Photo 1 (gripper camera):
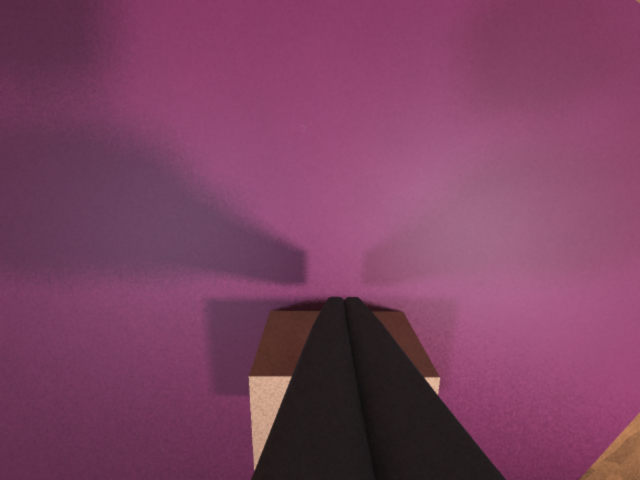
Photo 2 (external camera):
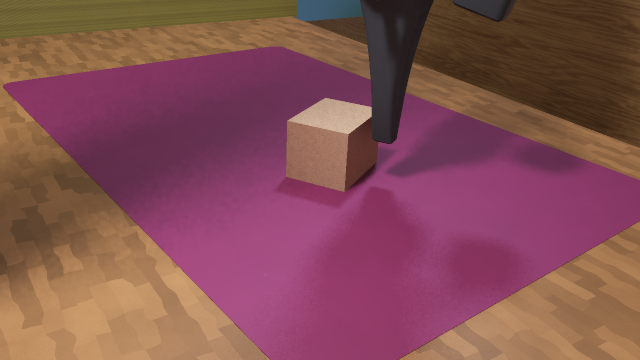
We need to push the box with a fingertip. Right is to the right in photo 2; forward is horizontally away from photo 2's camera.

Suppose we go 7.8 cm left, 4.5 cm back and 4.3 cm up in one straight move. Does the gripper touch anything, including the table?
Yes.
